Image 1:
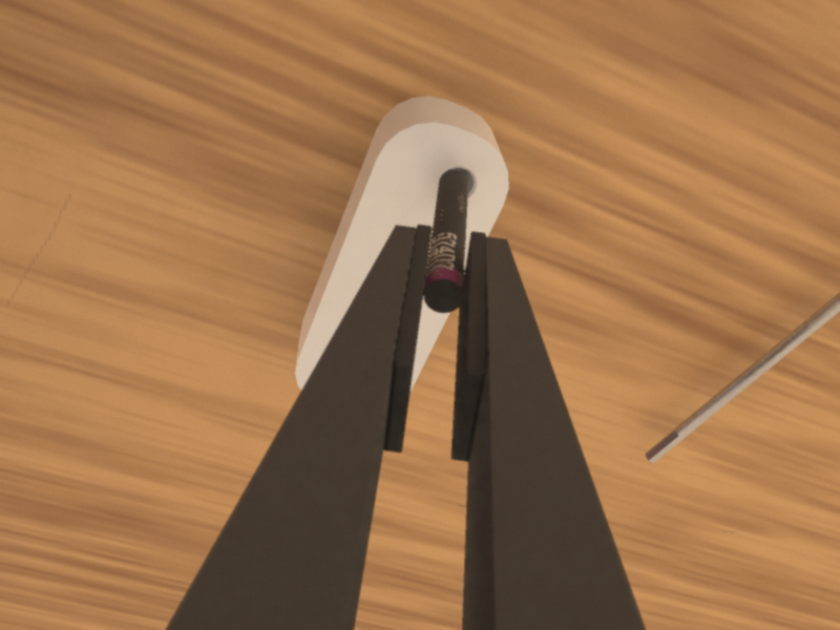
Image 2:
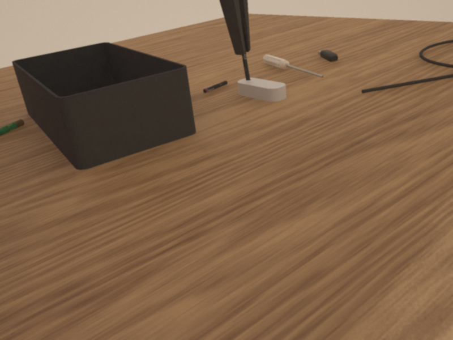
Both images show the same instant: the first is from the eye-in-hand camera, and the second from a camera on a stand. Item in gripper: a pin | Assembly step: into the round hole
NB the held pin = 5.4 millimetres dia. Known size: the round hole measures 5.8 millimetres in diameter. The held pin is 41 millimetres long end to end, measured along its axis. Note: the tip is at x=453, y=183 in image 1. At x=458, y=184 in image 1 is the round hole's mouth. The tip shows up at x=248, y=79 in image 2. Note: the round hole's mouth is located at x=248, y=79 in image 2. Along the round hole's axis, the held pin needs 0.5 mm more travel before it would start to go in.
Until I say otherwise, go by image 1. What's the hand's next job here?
Swing the pin's tail end 7° right and 3° farther from the camera, pivoting on its tip. Shift the pin 0.8 mm right and 0.5 mm farther from the camera. Then push it straight in.
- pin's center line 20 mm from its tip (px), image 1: x=449, y=231
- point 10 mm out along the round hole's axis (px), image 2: x=247, y=71
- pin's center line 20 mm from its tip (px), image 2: x=245, y=63
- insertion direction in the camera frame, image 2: [0.11, 0.89, 0.43]
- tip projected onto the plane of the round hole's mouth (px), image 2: x=248, y=80
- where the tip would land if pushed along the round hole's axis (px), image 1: x=453, y=182
